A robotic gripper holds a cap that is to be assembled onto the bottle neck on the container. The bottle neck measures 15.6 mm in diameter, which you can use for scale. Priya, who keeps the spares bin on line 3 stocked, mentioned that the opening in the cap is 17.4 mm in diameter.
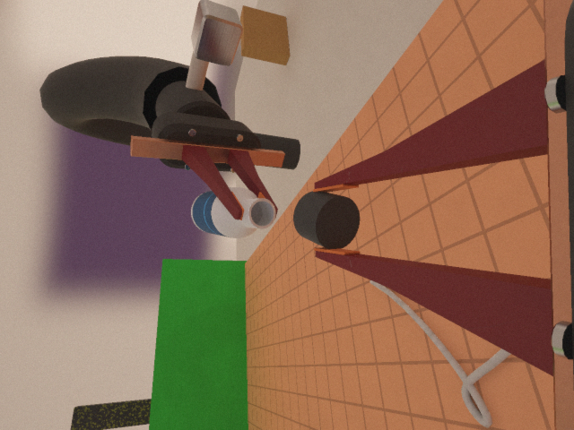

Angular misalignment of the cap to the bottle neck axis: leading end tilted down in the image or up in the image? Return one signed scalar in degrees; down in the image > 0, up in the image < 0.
-10

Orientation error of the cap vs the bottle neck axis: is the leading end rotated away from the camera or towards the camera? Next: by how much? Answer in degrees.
0 degrees

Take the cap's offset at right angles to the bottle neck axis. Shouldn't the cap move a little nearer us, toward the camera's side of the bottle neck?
Yes

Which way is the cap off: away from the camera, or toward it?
away

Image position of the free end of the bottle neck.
(262, 213)

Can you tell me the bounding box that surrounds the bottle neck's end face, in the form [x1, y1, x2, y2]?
[248, 198, 276, 228]

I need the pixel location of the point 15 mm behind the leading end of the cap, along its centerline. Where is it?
(337, 223)

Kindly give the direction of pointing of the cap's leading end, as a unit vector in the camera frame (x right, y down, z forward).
[-0.49, -0.19, 0.85]

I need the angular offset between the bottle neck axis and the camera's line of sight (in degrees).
26 degrees

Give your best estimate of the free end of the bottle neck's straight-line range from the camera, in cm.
17.0 cm

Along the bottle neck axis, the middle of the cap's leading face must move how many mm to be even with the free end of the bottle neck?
41.8 mm

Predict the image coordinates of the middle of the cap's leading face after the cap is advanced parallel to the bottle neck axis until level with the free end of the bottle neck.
(268, 213)
